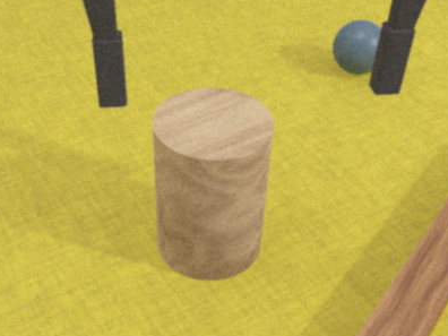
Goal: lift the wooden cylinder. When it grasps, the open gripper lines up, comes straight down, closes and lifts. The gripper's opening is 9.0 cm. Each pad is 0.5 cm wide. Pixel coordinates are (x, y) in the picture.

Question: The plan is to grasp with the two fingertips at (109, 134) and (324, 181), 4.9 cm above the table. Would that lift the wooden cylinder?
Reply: Yes.
